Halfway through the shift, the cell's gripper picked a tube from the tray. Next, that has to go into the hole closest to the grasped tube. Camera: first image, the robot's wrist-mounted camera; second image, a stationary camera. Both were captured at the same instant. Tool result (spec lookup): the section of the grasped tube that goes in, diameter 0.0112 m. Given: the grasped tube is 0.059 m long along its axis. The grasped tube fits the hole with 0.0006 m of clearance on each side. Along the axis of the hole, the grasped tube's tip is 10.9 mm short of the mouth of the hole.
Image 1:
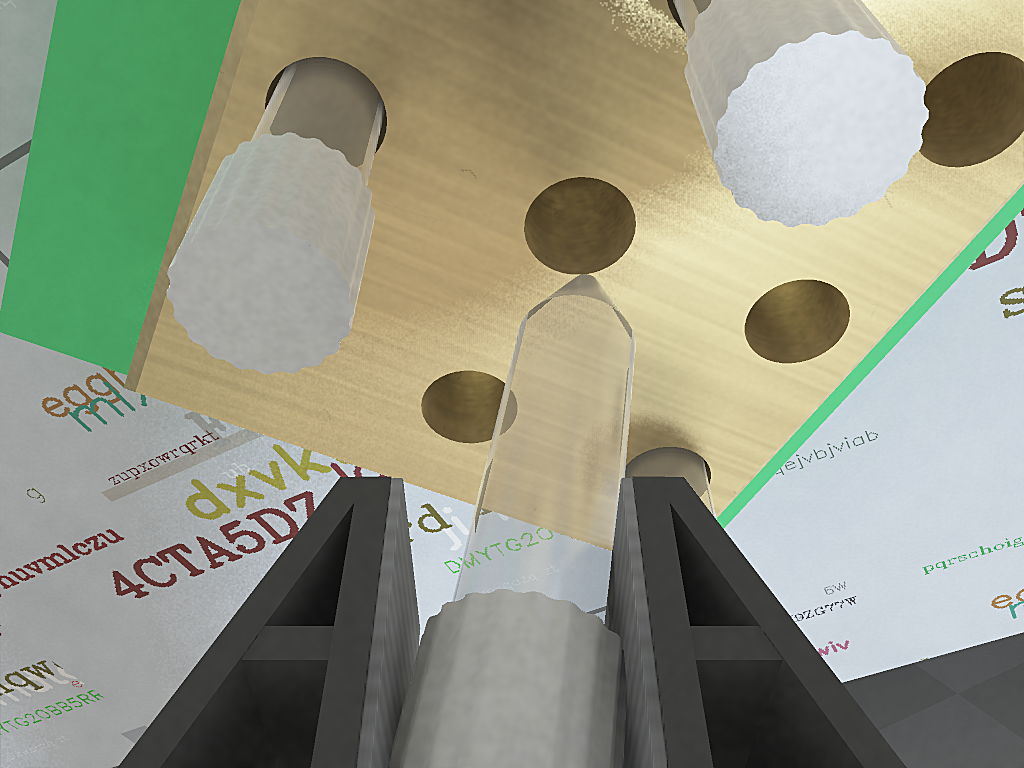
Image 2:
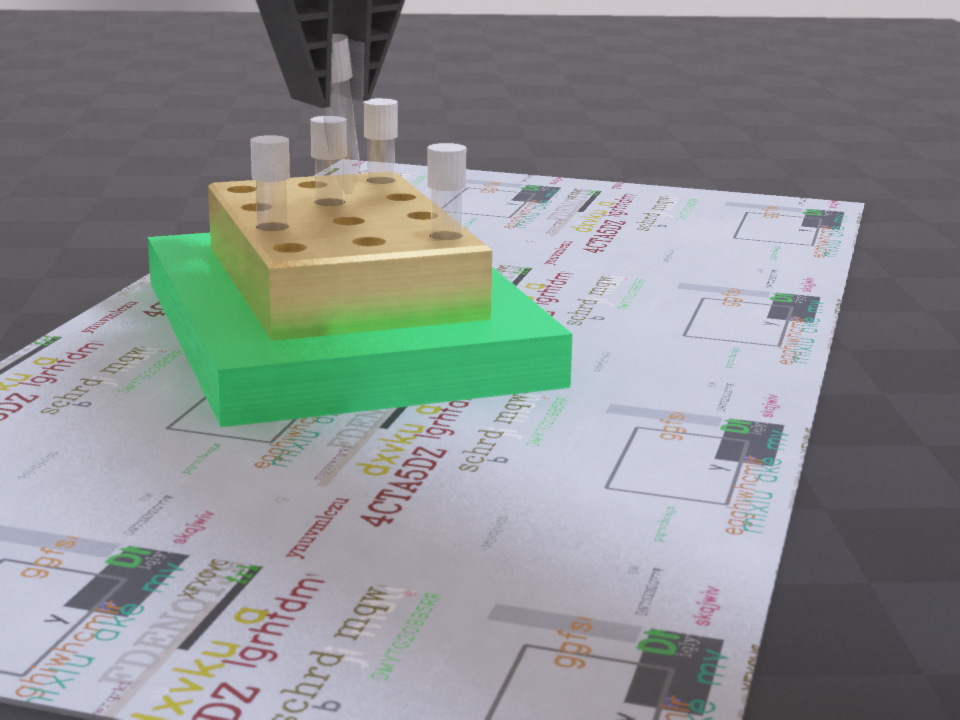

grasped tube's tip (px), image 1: (585, 285)
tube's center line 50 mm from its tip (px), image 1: (513, 724)
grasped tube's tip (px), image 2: (348, 193)
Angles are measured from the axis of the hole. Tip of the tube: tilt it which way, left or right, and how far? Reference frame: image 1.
8.5° to the left
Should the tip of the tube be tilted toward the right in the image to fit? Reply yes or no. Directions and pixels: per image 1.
no
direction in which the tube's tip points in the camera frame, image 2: [0.09, 0.89, 0.44]
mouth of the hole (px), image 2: (348, 221)
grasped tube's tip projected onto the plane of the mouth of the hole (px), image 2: (349, 221)
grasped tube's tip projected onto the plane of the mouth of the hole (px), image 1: (579, 230)
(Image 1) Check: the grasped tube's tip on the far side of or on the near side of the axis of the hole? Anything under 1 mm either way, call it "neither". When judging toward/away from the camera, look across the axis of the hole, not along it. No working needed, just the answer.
neither
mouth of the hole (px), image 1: (579, 227)
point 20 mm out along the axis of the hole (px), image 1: (591, 335)
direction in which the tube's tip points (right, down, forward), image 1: [0.15, -0.63, 0.76]
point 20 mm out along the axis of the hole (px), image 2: (348, 169)
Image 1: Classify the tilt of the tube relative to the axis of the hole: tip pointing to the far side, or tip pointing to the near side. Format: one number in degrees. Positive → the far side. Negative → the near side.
1.3
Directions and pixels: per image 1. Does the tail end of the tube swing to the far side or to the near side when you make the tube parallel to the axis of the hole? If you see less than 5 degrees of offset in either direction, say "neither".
neither
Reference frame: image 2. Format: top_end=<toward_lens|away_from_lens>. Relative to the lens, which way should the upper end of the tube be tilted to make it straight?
top_end=away_from_lens
